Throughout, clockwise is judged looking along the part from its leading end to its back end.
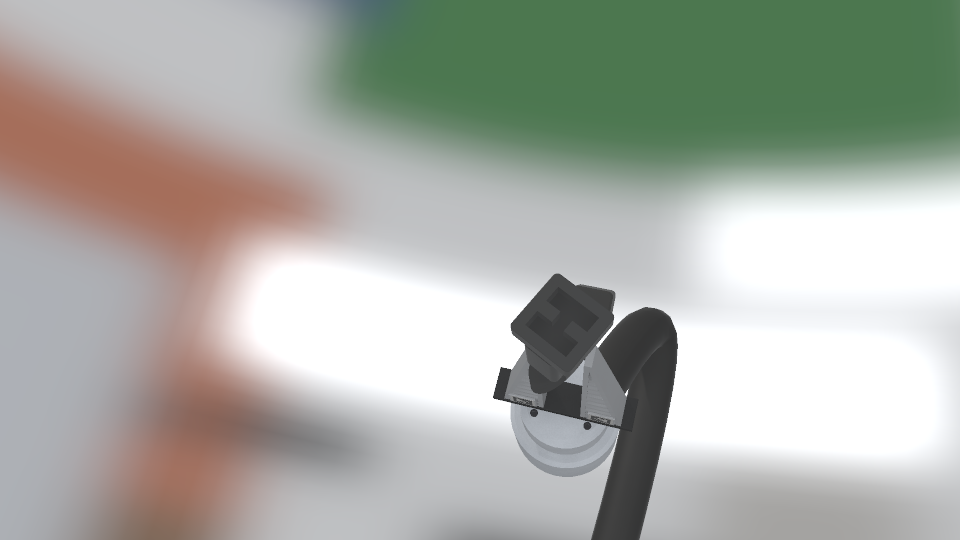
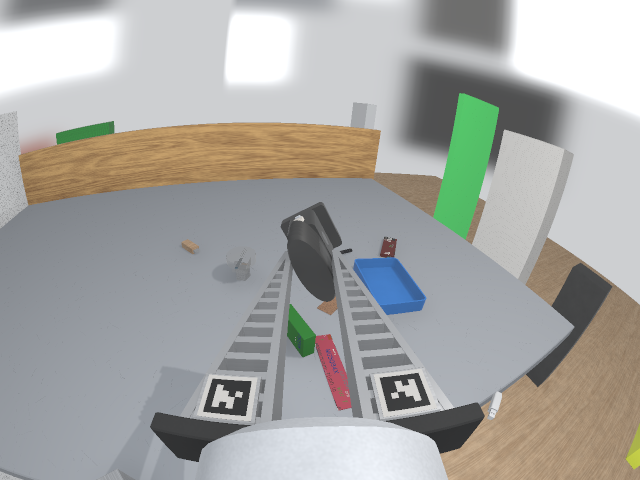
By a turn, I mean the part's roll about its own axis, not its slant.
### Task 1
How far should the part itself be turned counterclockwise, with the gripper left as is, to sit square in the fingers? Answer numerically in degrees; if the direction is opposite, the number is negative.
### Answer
+26.1
